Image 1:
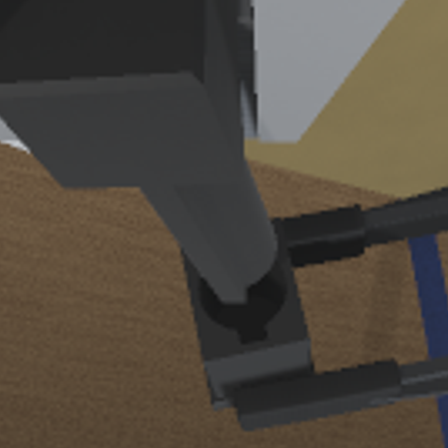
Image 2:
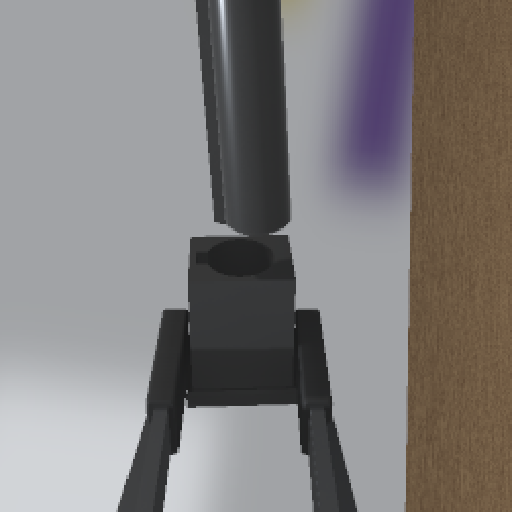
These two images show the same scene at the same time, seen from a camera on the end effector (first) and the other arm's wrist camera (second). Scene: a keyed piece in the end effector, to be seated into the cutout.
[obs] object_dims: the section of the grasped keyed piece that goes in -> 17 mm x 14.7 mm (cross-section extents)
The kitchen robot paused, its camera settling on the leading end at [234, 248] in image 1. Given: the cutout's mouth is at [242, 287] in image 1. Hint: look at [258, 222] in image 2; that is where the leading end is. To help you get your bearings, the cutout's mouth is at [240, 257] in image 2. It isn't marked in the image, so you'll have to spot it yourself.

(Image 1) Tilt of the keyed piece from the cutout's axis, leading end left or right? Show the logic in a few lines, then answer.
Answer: Leading end at [234, 248]
50 mm back along its center line: [174, 137]
If it were straight, that would be at [208, 108]
The difference has a component of 38.2 px left
At about 7.98 px/mm, that's 38.2 / 7.98 = 4.8 mm
Its rear end leans asin(4.8 / 50) = 6° that way, so its leading end points right
So: Right
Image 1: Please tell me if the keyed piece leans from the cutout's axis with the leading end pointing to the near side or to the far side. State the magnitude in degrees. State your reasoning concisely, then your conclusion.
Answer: If it were straight, the keyed piece would be seen about 21° from end-on
It's seen about 18° from end-on
Its rear end leans 21 - 18 = 3° to the near side, so its leading end points to the far side
So: Far side, 3°
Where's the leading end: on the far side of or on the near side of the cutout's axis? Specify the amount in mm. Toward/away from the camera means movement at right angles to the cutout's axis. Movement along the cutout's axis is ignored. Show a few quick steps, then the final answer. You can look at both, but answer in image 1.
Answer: Image 1: leading end at [234, 248], cutout at [242, 287]
Image 2: leading end at [258, 222], cutout at [240, 257]
Let g be the gap along the axis, d the offset away from image 1's camera, and s the offset to the right in image 1
s ≈ 0.0 mm
In image 1 it looks 6.9 mm out along the axis: 0.32 g + 0.95 d = 6.9
In image 2 it looks 7.6 mm out along the axis: 0.83 g - 0.55 s = 7.6
Solving: g = 9.2 mm, d = 4.2 mm
So: Far side, 4.2 mm
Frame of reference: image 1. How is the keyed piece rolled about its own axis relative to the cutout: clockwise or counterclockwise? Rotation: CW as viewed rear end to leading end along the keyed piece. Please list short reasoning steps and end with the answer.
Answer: Across its leading end, its midline runs from [198, 249] to [271, 247]
Matched to the cutout, that would run from [199, 257] to [270, 239]
So it's rolled about 12° clockwise
So: Clockwise
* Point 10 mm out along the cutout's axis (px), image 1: [238, 269]
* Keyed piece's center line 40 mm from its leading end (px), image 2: [247, 46]
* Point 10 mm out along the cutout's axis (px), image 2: [240, 219]
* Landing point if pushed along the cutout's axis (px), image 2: [258, 256]
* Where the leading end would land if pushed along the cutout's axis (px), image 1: [238, 266]
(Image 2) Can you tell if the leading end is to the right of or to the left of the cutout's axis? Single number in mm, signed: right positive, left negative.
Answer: +4.2
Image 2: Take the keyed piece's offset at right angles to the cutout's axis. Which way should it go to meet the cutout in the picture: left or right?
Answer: Left
